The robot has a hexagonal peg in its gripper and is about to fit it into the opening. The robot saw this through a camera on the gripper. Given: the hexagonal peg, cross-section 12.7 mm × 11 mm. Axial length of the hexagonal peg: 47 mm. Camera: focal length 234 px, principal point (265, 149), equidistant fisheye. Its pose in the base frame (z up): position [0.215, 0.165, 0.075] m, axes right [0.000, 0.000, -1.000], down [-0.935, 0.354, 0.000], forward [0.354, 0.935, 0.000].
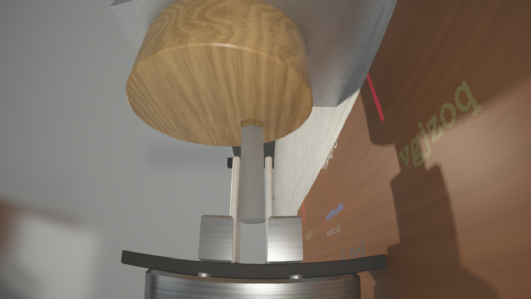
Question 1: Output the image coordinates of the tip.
(252, 129)
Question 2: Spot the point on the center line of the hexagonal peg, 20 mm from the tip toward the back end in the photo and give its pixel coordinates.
(252, 165)
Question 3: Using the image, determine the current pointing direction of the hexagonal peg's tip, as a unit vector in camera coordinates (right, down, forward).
[-0.03, -0.89, 0.46]
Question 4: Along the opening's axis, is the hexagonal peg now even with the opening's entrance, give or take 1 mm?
Yes
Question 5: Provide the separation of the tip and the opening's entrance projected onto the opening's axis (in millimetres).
0.7
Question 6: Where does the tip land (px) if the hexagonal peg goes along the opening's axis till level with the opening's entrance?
(252, 128)
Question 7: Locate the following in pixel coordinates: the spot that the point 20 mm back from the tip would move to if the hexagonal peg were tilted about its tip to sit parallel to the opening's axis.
(251, 166)
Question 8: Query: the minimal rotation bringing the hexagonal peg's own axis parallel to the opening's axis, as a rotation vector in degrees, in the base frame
[0, 1, -6]
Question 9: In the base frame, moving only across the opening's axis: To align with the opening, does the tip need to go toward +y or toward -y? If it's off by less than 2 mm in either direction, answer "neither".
-y
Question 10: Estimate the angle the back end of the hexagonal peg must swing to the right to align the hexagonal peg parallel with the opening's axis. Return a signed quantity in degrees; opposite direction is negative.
-1
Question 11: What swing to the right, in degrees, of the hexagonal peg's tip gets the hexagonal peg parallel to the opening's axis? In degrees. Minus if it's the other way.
+1
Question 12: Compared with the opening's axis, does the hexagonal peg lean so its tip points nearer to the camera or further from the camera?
Further
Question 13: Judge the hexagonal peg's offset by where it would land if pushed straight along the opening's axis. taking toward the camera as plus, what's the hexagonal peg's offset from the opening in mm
-4.1 mm
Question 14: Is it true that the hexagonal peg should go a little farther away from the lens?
No
